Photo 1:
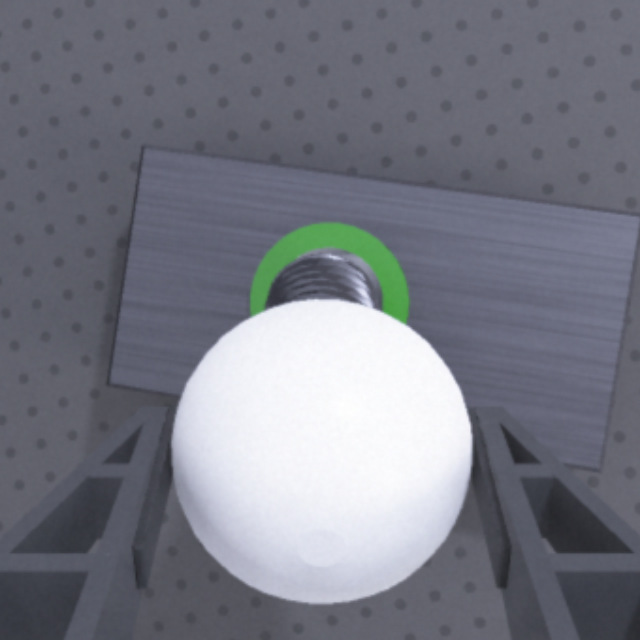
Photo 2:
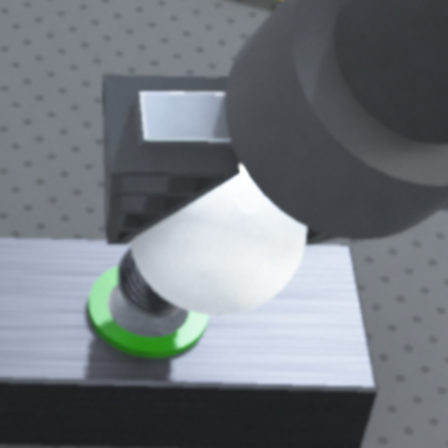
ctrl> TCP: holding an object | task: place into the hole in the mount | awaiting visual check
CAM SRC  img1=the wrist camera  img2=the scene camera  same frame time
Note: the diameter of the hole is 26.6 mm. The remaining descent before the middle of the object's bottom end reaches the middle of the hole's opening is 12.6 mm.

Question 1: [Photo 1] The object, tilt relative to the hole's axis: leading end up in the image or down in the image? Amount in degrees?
26° up
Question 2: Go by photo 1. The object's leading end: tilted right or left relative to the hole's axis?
Left
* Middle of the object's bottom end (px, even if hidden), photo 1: [321, 302]
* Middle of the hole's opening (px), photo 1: [328, 302]
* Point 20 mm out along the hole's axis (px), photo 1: [316, 302]
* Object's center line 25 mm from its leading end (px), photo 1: [321, 356]
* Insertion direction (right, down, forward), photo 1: [0.14, -0.01, 0.99]
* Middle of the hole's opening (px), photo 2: [148, 305]
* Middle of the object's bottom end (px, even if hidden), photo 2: [153, 279]
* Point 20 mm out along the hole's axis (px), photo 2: [155, 264]
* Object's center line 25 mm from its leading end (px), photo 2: [179, 258]
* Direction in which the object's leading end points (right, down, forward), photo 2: [-0.19, 0.30, 0.94]
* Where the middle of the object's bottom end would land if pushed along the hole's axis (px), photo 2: [149, 305]
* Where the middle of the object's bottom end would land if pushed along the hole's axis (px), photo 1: [329, 302]
